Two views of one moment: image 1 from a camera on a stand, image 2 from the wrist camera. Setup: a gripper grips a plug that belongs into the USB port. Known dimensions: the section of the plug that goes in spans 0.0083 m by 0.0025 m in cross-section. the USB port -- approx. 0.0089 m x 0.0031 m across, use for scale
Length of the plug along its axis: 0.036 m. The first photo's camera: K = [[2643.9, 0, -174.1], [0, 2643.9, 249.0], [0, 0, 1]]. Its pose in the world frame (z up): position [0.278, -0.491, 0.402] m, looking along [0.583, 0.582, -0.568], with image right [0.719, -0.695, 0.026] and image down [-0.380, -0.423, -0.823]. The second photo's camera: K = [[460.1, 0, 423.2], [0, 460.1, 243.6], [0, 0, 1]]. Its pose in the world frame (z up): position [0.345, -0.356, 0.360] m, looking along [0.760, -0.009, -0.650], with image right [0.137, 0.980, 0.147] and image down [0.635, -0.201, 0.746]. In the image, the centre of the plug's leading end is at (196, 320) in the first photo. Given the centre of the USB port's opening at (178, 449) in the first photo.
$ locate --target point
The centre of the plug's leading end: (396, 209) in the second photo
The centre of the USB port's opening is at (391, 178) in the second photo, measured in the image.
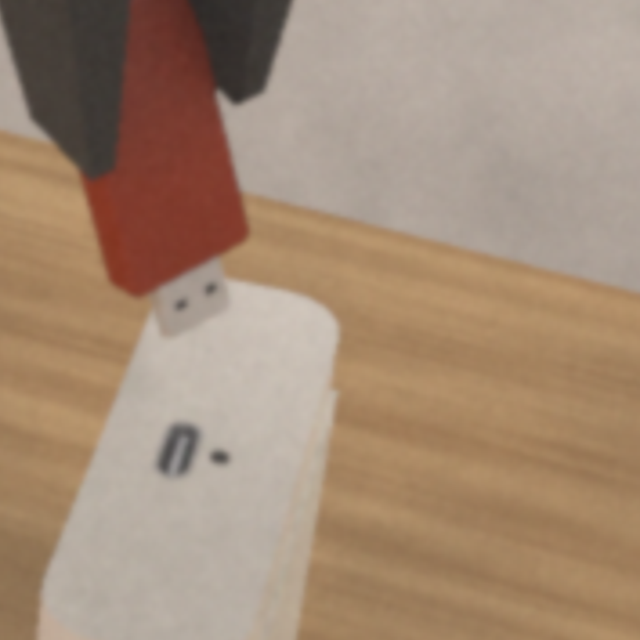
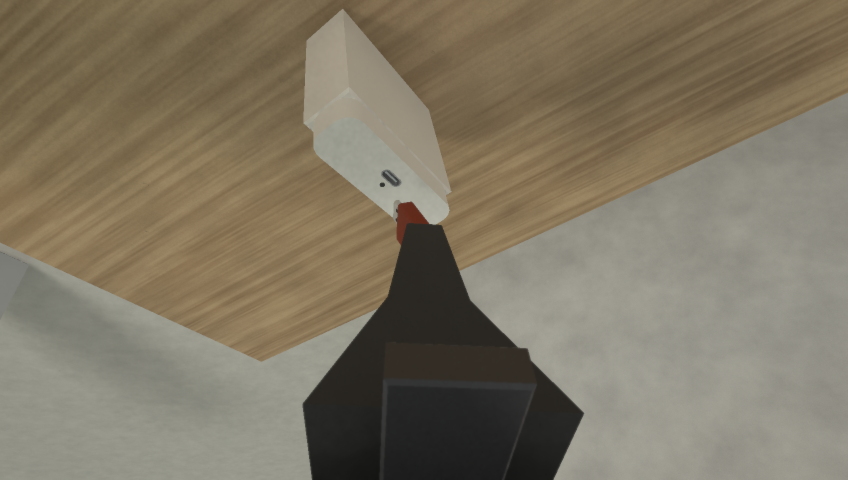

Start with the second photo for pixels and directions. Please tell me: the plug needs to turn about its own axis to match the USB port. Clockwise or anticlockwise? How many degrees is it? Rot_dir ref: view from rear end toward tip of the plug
Anticlockwise, 43°
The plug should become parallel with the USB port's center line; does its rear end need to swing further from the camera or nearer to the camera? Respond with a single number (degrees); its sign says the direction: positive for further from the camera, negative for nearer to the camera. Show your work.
Tip at (396, 209)
10 mm back along its center line: (407, 224)
If it were straight, that would be at (399, 230)
The difference has a component of 3.3 px nearer to the camera
At about 2.04 px/mm, that's 3.3 / 2.04 = 1.6 mm
Its rear end leans asin(1.6 / 10) = 9° that way, so its tip points further from the camera
Answer: 9
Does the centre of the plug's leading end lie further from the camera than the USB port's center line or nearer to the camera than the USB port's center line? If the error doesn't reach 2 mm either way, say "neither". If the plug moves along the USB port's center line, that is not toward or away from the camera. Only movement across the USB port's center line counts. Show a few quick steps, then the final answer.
The second photo: tip at (396, 209), USB port at (391, 178)
The first photo: tip at (196, 320), USB port at (178, 449)
Let g be the gap along the axis, d the offset away from the second photo's camera, and s the offset to the right in the second photo
s ≈ 0.1 mm
In the second photo it looks 11.0 mm out along the axis: 0.65 g + 0.76 d = 11.0
In the first photo it looks 0.1 mm across the axis (right is positive): 0.63 d - 0.77 s = 0.1
Solving: g = 16.6 mm, d = 0.3 mm
Answer: neither
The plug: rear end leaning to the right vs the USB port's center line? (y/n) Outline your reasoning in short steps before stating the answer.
Tip at (396, 209)
10 mm back along its center line: (407, 224)
If it were straight, that would be at (399, 230)
The difference has a component of 8.3 px to the right
At about 2.99 px/mm, that's 8.3 / 2.99 = 2.8 mm
Its rear end leans asin(2.8 / 10) = 16° that way, so its tip points to the left
Answer: Yes
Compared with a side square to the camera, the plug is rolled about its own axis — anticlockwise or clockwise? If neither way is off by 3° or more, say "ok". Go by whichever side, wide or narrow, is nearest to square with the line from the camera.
Clockwise
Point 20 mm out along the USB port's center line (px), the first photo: (198, 294)
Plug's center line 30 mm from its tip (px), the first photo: (128, 59)
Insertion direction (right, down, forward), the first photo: [-0.03, 0.82, 0.57]
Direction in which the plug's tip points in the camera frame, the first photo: [0.28, 0.85, 0.45]
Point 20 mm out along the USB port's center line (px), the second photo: (397, 216)
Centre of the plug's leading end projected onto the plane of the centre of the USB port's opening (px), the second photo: (391, 178)
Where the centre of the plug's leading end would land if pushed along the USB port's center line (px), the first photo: (179, 448)
